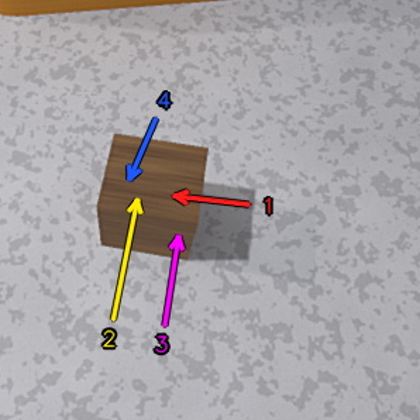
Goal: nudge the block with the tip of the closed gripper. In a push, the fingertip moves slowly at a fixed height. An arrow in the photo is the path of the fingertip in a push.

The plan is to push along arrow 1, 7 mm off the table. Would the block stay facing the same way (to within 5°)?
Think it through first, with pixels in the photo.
The push goes from (248, 204) to (175, 196).
In the photo, it goes mostly left.
The center of mass is at (151, 199). Projected to the push's height, it's at (150, 210).
The push's line passes above the center of mass.
Pushing left, above the center of mass, turns it counterclockwise.
Answer: No
